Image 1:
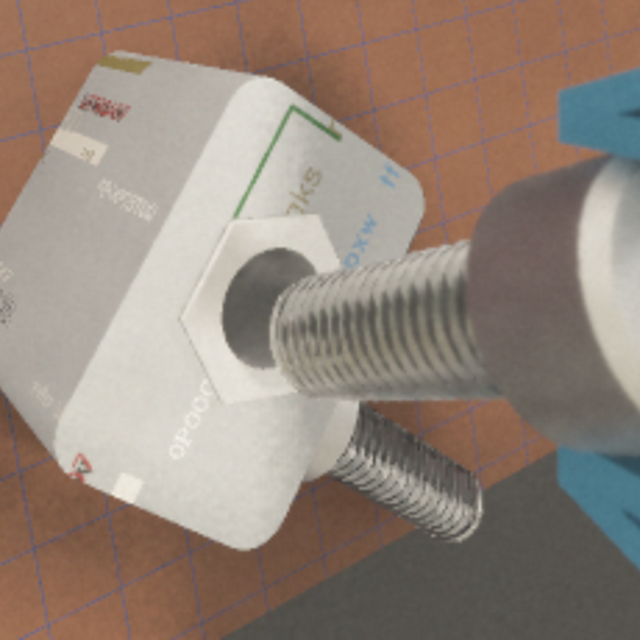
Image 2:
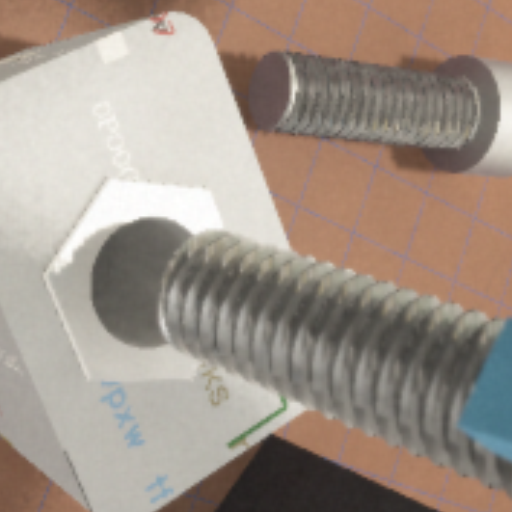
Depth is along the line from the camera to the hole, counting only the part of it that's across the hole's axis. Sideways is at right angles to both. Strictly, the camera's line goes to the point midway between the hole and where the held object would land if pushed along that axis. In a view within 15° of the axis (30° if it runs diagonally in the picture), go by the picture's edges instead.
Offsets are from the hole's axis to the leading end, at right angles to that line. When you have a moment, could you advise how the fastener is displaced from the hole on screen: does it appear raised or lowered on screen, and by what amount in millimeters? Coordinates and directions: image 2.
Raised, 1 mm

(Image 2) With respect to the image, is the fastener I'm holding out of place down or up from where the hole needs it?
up

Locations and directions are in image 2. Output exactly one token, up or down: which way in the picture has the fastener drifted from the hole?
up

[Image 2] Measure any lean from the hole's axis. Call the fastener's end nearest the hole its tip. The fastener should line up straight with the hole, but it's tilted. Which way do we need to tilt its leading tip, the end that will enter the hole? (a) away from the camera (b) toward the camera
a

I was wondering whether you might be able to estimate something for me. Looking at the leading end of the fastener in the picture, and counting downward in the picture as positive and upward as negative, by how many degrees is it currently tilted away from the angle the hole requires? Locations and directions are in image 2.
-4°

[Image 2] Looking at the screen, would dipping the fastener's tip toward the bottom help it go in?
Yes
